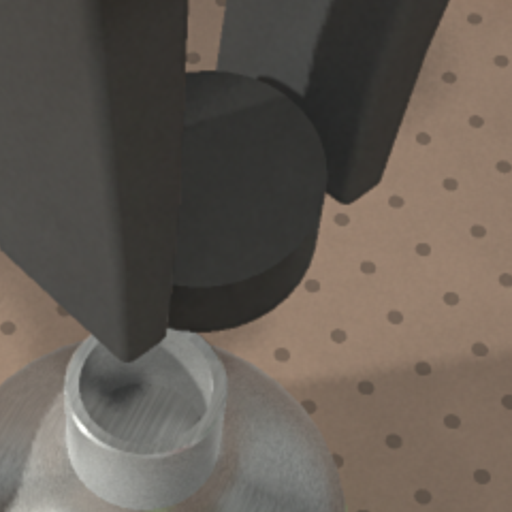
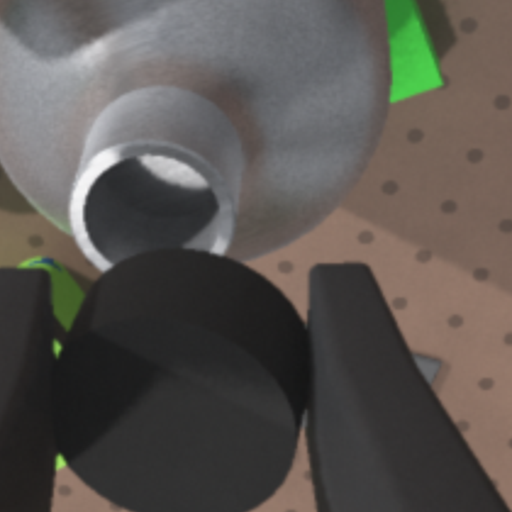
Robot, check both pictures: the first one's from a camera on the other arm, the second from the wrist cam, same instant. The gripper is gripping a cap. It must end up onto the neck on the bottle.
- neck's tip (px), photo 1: (145, 384)
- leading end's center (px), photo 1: (201, 229)
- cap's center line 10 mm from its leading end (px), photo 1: (201, 189)
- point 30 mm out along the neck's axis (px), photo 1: (151, 263)
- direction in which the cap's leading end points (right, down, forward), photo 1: [0.18, 0.33, 0.93]
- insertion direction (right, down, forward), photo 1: [0.12, 0.45, 0.89]
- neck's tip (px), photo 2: (151, 217)
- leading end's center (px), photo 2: (193, 348)
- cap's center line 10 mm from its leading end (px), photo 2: (174, 406)
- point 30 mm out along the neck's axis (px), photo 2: (123, 347)
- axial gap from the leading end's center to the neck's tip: 29.4 mm
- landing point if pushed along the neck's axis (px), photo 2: (211, 220)
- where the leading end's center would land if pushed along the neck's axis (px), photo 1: (189, 351)

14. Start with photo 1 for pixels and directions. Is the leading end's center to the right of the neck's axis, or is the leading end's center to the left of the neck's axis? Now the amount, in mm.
right, 5.4 mm

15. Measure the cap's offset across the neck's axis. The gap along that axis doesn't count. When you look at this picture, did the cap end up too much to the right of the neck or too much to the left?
right

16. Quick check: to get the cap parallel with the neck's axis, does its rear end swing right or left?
right

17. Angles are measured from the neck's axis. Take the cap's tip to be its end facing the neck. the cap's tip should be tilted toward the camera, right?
yes

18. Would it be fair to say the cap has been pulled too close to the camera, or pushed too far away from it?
pushed

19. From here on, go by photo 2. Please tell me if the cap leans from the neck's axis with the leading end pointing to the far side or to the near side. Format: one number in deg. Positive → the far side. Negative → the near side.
-5

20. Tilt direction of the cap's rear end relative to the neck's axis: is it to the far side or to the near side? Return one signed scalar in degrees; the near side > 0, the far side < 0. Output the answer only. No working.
-5
